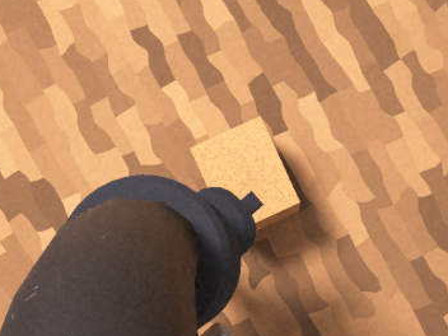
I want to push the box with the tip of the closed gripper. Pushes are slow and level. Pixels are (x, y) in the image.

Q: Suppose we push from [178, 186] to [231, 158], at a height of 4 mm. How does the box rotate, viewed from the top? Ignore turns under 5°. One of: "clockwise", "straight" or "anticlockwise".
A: clockwise
